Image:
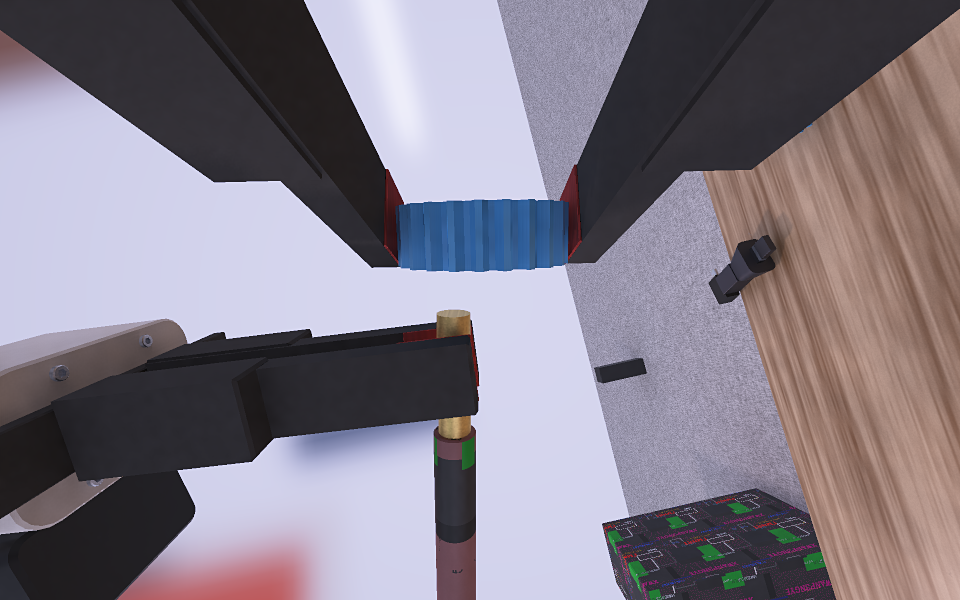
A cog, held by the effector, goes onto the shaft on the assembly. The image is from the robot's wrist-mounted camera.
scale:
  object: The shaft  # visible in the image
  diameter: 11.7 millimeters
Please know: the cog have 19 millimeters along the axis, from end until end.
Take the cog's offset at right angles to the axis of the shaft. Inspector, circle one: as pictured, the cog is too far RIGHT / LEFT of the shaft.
Right

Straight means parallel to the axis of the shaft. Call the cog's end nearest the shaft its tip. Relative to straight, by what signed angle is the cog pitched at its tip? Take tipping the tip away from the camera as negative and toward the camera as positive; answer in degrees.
+2°

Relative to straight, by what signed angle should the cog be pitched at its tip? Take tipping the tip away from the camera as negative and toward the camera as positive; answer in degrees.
-2°
